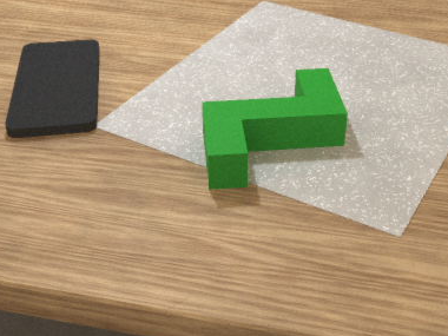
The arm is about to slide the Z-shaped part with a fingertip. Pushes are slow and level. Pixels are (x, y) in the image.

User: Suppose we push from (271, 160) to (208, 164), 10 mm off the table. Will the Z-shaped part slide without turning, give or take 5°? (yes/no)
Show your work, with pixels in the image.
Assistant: In the image, it goes mostly left.
The center of mass is at (273, 123). Projected to the push's height, it's at (273, 129).
The push's line passes below the center of mass.
Pushing left, below the center of mass, turns it clockwise.
Answer: no
